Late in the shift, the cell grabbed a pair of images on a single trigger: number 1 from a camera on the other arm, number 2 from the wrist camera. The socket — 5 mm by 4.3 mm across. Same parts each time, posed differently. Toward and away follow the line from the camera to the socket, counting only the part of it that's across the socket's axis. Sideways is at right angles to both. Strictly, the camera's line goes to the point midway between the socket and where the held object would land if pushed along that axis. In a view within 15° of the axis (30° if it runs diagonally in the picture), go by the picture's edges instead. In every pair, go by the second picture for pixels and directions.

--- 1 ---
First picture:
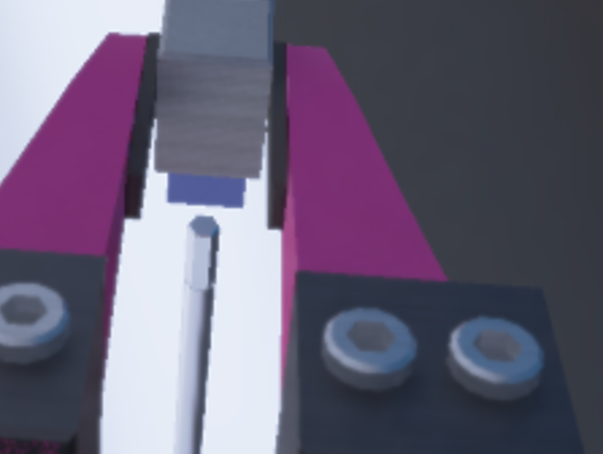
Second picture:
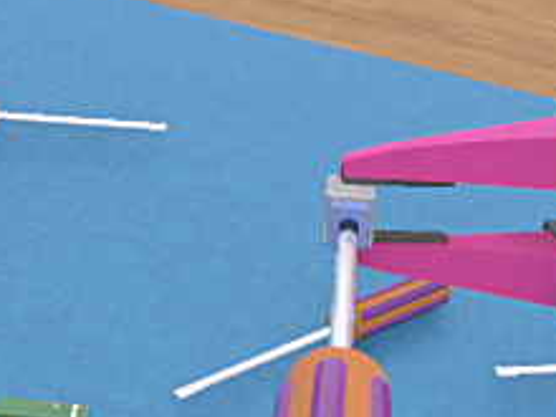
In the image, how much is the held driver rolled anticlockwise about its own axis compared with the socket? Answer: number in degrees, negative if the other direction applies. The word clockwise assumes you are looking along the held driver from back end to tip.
0
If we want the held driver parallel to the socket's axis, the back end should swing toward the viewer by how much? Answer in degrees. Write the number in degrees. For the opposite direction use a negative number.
0
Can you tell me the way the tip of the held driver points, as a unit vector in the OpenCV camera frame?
[0.05, -0.46, 0.88]

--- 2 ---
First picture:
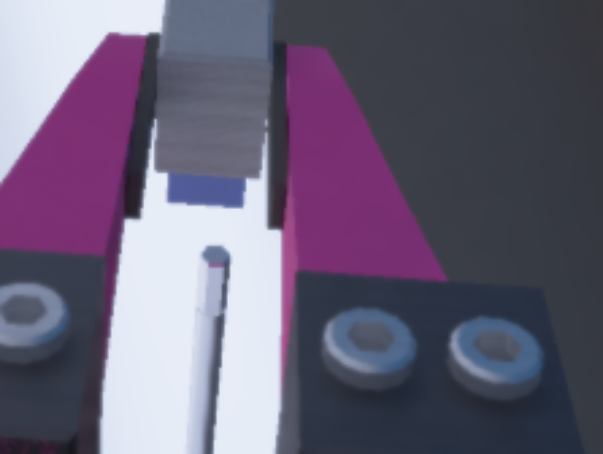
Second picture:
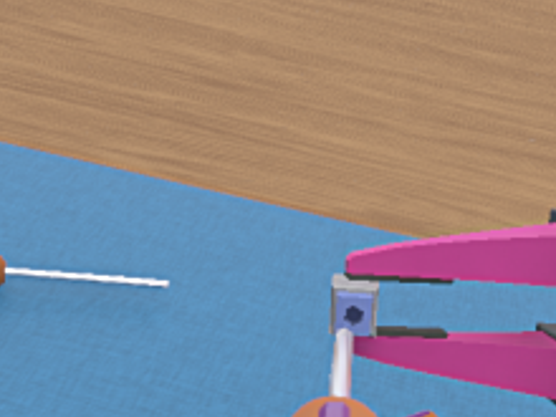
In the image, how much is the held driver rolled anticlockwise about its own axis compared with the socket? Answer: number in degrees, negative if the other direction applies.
-5
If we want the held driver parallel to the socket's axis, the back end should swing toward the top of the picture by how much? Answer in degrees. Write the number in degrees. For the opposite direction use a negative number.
0
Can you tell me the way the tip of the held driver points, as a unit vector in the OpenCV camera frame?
[0.04, -0.32, 0.95]

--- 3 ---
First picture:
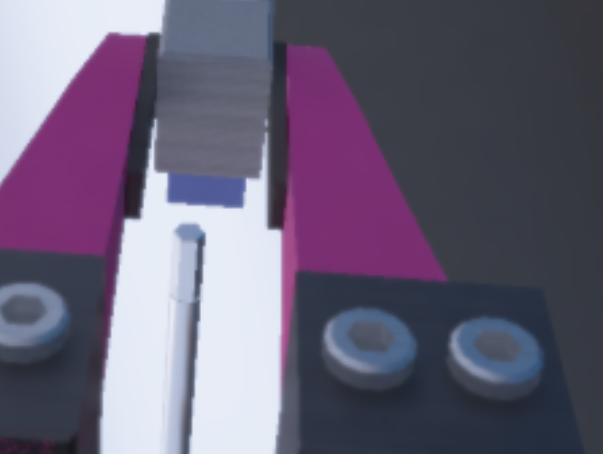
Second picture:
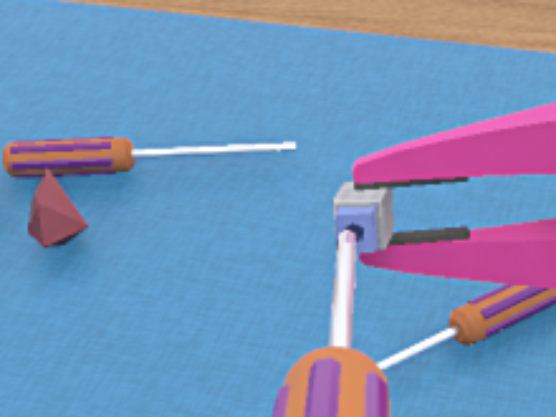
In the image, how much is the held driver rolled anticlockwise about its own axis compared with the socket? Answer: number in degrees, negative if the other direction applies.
-3
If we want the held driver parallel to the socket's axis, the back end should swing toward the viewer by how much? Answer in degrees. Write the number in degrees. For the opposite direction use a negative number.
-4
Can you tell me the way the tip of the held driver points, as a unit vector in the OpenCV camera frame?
[0.05, -0.46, 0.88]

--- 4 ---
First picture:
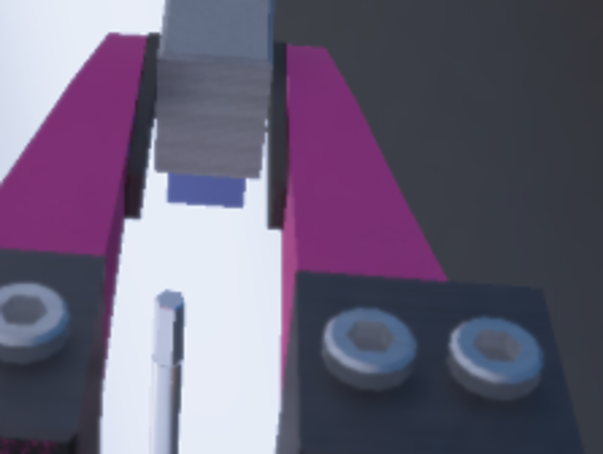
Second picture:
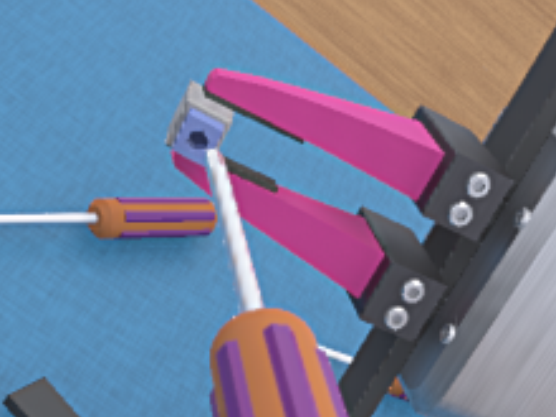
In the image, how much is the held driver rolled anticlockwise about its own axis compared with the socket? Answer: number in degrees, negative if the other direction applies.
11
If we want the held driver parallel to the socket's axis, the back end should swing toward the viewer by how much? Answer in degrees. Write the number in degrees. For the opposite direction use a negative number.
3
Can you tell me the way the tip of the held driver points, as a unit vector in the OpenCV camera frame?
[-0.15, -0.57, 0.81]

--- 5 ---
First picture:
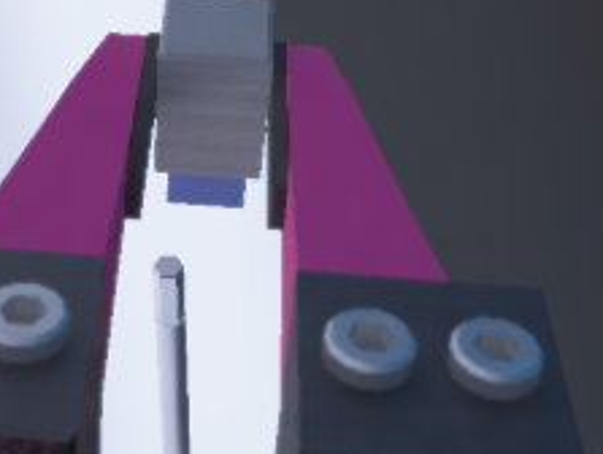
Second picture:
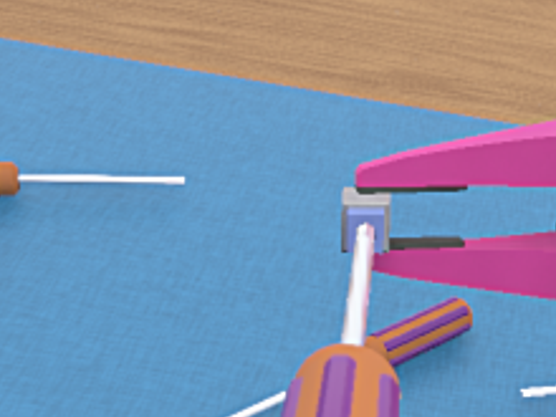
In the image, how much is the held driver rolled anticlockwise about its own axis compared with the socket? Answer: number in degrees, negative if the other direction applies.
-4
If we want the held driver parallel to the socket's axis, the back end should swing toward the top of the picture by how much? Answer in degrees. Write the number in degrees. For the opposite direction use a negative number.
3
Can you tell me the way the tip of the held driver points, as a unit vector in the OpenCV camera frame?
[0.07, -0.47, 0.88]

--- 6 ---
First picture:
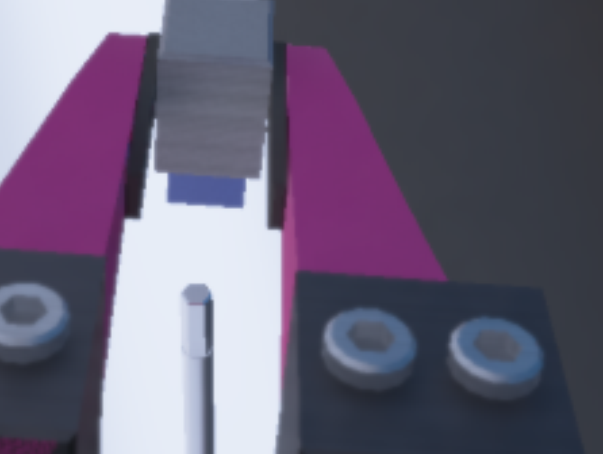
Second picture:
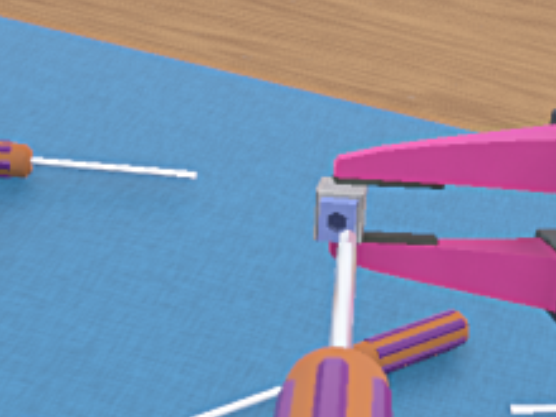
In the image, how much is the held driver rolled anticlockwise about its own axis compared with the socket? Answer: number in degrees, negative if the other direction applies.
-2
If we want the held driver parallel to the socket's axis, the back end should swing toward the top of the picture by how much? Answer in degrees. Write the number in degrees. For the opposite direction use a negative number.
4
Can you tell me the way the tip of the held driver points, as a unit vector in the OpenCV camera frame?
[0.05, -0.46, 0.88]
